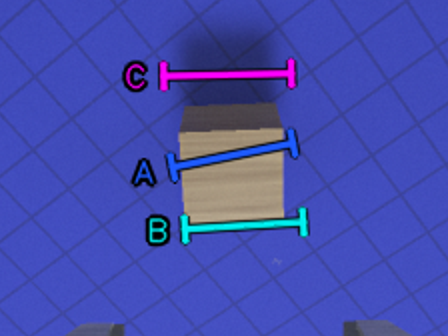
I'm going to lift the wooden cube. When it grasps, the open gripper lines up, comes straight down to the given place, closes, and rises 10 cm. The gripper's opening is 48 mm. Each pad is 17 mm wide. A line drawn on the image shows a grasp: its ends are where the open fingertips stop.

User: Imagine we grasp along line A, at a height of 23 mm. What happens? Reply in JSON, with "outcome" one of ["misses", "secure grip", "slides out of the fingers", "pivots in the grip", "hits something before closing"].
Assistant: {"outcome": "secure grip"}
